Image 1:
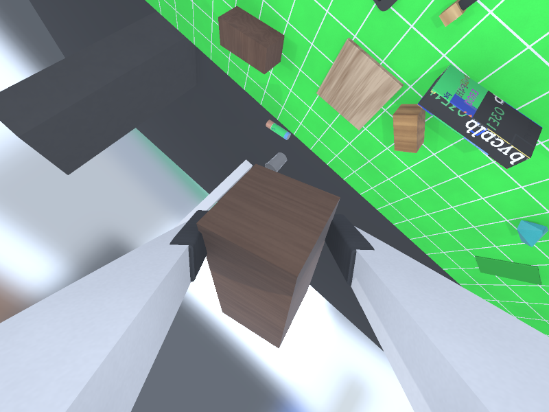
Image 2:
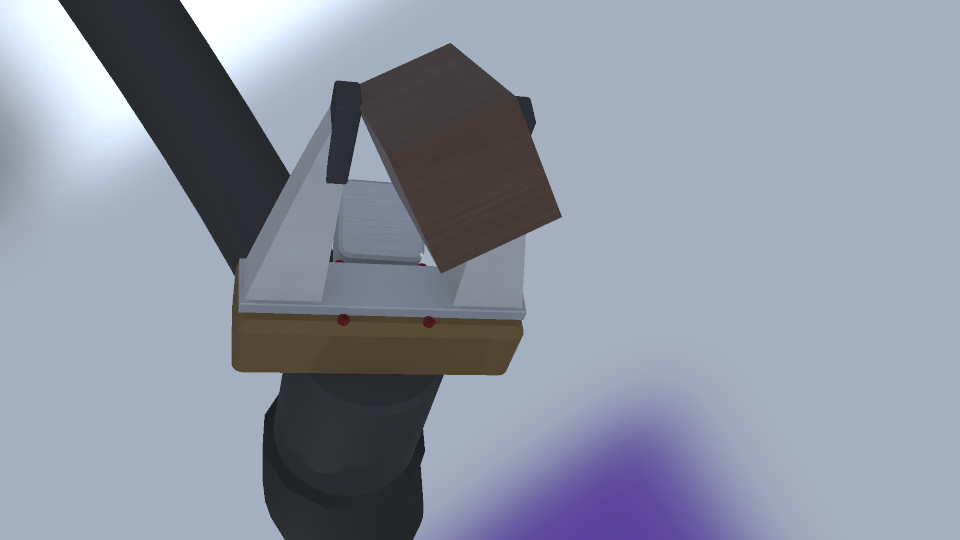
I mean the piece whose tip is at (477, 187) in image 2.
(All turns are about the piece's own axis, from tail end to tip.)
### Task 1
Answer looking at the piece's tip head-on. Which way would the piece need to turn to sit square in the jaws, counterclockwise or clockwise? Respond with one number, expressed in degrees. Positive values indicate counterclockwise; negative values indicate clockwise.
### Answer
-29.4

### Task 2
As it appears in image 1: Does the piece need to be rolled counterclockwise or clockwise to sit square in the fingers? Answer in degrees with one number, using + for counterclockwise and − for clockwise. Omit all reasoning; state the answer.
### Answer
+29.4
